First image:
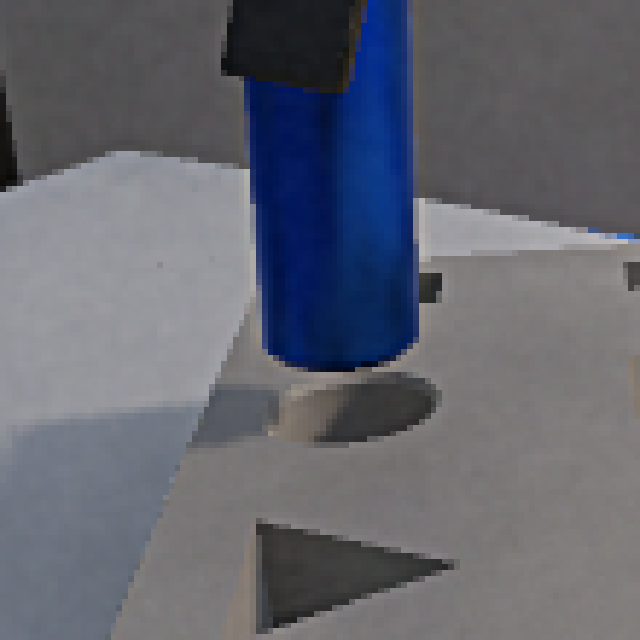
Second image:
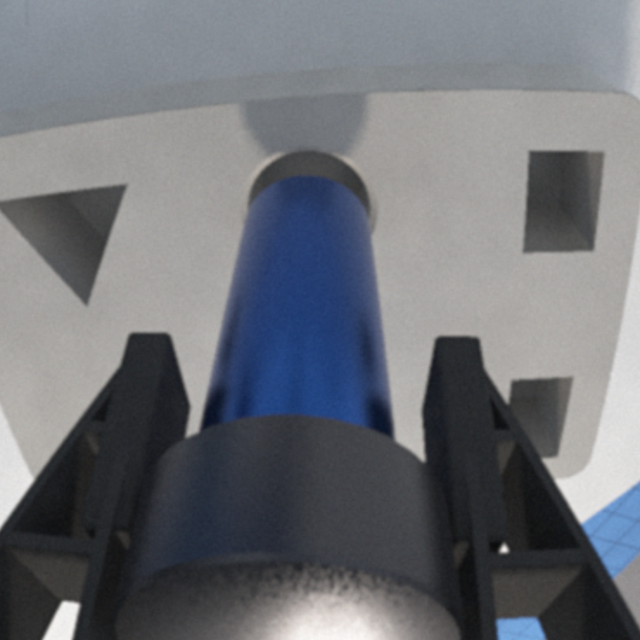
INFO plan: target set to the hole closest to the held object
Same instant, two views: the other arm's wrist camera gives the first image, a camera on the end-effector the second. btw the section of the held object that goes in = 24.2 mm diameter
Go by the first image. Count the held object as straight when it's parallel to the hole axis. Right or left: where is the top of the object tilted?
right

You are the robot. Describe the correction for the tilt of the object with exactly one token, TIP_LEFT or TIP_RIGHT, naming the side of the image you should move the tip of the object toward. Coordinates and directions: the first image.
TIP_RIGHT

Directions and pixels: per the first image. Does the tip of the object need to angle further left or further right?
Further right
